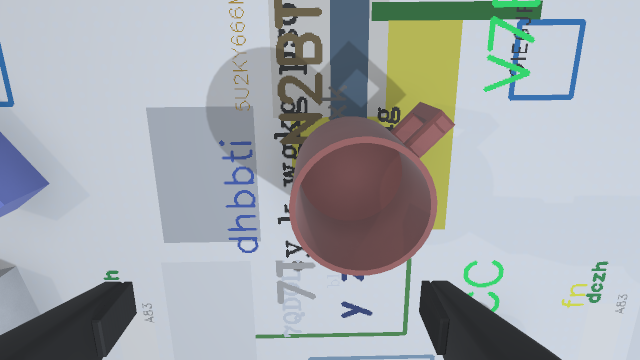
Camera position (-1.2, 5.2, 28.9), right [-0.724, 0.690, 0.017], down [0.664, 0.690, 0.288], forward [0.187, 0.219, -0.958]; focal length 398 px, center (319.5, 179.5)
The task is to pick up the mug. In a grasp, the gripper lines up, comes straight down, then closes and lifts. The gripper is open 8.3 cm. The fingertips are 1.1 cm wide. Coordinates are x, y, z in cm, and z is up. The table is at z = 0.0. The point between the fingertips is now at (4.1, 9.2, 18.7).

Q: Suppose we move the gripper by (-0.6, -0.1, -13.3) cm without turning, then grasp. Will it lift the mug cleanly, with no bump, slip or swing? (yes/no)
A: yes

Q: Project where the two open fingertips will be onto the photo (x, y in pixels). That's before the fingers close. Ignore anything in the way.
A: (233, 165) and (369, 165)

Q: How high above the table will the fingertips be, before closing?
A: 5.4 cm
